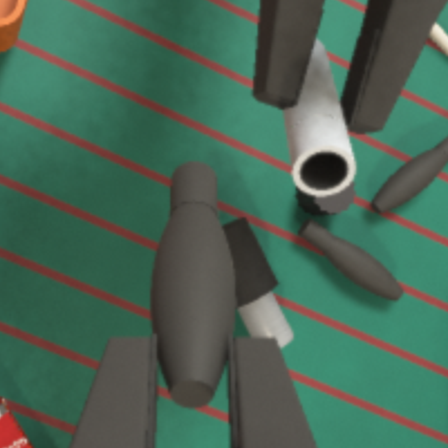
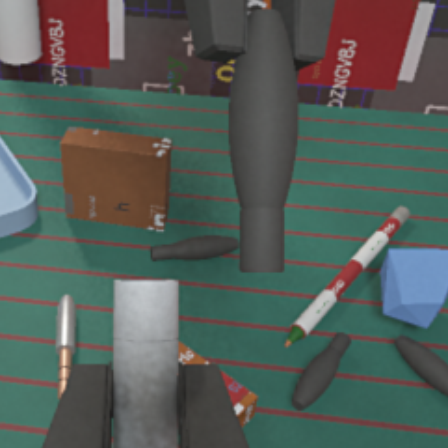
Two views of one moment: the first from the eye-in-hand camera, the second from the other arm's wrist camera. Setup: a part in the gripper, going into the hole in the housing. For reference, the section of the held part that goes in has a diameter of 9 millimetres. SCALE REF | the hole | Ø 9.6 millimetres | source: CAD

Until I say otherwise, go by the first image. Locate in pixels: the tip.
[194, 179]

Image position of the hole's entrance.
[324, 171]

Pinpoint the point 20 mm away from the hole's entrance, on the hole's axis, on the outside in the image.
[337, 238]

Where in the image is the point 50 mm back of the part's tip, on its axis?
[192, 378]

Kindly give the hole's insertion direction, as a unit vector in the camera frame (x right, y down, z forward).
[0.02, -0.62, 0.79]

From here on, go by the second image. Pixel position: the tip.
[261, 272]

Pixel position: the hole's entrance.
[146, 280]

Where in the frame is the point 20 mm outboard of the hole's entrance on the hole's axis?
[146, 175]

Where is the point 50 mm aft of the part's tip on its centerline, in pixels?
[264, 28]

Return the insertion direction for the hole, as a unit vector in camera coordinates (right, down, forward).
[-0.01, 1.00, -0.04]

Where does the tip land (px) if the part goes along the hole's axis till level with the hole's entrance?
[261, 280]

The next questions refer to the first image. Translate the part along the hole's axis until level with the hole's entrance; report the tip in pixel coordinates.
[194, 174]

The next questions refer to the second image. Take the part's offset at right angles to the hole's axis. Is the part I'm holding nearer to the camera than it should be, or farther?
It's farther than it should be.

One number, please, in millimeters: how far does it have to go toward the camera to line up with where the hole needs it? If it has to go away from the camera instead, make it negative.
+11.7 mm

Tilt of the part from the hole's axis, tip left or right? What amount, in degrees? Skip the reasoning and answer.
Left, 0.7°

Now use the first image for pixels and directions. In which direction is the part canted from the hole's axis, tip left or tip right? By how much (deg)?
Right, 0.5°
